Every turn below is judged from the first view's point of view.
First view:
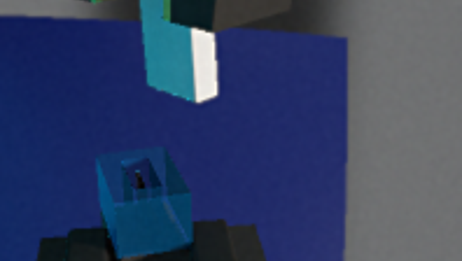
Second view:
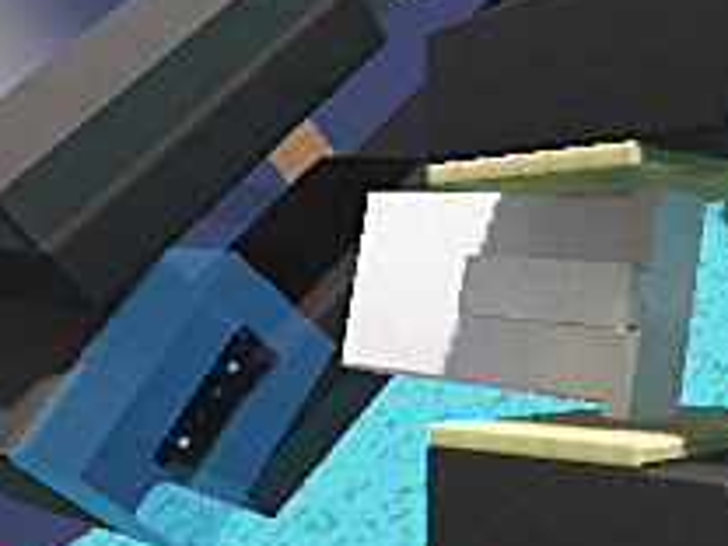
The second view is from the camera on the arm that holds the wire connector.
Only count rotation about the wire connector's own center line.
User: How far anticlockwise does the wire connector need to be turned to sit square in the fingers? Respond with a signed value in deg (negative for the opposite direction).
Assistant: +9

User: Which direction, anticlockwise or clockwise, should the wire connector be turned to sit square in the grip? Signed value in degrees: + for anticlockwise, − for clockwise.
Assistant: +9
